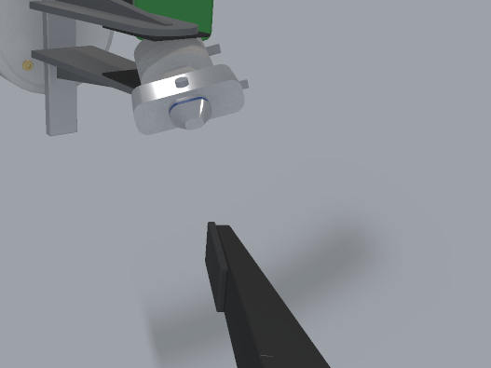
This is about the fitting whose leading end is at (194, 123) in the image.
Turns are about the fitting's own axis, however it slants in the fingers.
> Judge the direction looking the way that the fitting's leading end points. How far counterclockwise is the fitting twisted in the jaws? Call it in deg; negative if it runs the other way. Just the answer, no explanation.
-16
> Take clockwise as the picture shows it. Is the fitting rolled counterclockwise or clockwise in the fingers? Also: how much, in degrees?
counterclockwise, 16 deg
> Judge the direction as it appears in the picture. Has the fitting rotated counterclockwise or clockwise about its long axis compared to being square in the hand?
counterclockwise
